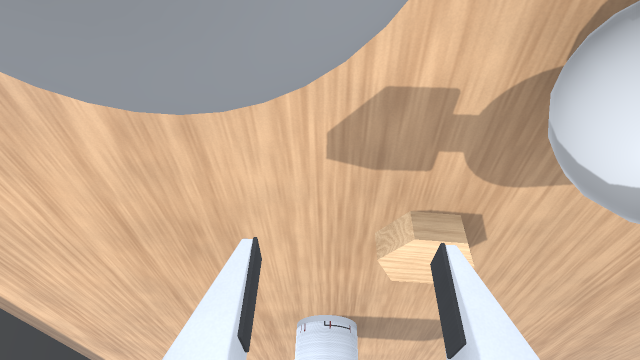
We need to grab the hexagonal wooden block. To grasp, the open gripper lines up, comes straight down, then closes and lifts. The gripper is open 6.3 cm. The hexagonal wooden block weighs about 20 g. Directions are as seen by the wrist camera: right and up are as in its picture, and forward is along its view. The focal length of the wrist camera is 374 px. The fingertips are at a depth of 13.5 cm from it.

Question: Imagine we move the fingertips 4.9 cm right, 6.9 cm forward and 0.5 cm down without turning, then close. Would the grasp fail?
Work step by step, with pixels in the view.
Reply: Open fingertips: (370, 233) and (486, 237)
Their height above the table: 0.5 cm
Way in: clear.
The fingers overlap it by 1.2 cm from their tips.
Width at the pads: 5.1 cm
Once gripped, the pads press on it about 20° from head-on.
Weight: about 20 g
Center of mass: (423, 249), 1.0 cm horizontally from the middle of where it's gripped
The pads can hold that.
Answer: No

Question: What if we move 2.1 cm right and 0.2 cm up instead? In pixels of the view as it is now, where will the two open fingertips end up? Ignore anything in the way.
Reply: (318, 243) and (493, 248)

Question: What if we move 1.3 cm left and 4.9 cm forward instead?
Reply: (248, 229) and (377, 233)

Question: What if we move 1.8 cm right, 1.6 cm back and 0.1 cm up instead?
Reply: (307, 254) and (506, 260)

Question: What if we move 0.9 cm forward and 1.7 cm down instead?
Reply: (263, 288) and (427, 293)

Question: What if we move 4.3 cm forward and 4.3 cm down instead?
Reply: (274, 321) and (406, 326)

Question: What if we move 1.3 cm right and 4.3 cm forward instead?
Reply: (301, 231) and (433, 235)

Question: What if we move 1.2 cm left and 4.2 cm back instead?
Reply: (184, 278) and (438, 286)
